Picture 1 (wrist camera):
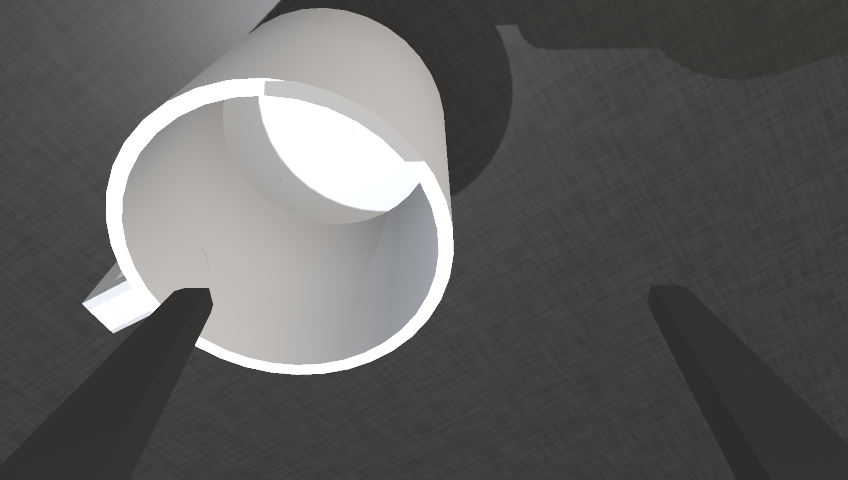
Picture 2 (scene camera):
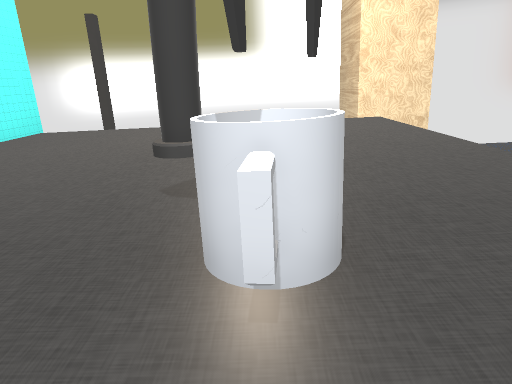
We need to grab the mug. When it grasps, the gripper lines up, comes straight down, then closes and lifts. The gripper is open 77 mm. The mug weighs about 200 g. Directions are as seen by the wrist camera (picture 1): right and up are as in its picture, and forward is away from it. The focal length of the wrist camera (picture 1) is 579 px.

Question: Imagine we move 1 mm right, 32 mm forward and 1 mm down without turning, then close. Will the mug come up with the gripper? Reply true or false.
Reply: false
